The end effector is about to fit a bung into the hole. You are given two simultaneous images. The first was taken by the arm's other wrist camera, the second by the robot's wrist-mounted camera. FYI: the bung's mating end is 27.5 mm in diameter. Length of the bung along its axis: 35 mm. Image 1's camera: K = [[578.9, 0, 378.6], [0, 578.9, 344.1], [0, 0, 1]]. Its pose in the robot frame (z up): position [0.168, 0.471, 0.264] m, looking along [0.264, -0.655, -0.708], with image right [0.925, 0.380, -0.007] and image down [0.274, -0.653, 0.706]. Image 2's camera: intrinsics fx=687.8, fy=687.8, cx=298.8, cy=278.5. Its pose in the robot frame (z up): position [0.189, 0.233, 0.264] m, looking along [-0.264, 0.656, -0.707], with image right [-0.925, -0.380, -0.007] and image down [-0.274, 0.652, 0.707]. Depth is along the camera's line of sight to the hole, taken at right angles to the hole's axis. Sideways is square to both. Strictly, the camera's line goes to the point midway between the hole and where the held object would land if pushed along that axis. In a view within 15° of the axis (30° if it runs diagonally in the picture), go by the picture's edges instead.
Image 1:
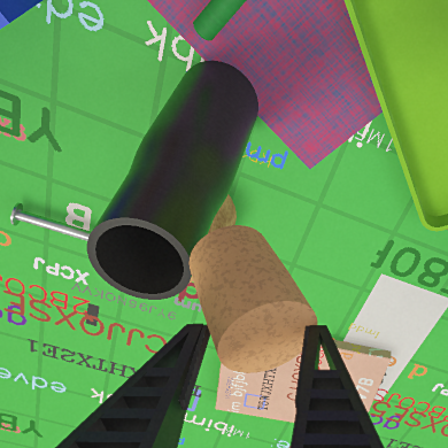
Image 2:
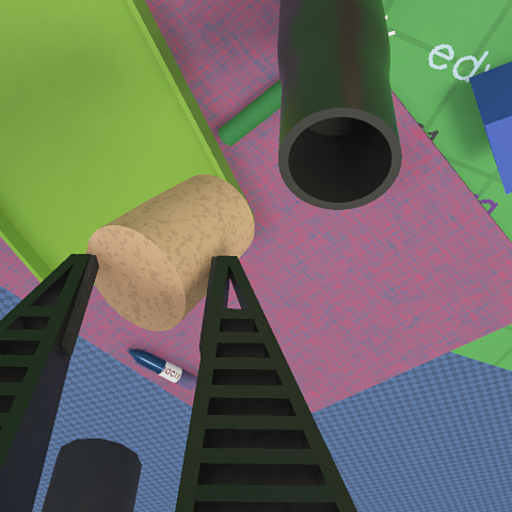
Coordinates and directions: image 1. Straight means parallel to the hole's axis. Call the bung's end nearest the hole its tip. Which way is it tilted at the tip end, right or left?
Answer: left
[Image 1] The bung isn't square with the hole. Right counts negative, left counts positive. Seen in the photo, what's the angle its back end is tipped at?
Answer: -28°
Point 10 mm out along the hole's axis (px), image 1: (130, 280)
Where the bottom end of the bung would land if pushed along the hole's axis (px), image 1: (236, 236)
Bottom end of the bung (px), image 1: (229, 257)
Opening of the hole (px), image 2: (339, 162)
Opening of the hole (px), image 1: (140, 261)
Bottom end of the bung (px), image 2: (215, 216)
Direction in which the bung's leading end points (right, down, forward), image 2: [0.46, -0.51, 0.73]
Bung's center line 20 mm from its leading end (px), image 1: (251, 302)
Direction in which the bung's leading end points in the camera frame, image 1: [-0.45, -0.73, 0.51]
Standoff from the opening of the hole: 11.2 mm
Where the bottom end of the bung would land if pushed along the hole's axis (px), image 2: (219, 190)
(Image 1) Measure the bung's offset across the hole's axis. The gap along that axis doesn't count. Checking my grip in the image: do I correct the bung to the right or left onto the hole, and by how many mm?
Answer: Left, 24.4 mm
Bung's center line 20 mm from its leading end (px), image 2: (171, 251)
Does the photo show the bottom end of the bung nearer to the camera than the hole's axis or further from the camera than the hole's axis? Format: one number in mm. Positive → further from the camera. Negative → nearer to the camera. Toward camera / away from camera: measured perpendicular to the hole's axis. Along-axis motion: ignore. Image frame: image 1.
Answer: -25.6
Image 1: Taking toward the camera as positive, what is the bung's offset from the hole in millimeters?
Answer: 25.6 mm
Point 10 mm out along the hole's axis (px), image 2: (341, 184)
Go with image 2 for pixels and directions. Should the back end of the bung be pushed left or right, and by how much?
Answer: Right, 28°
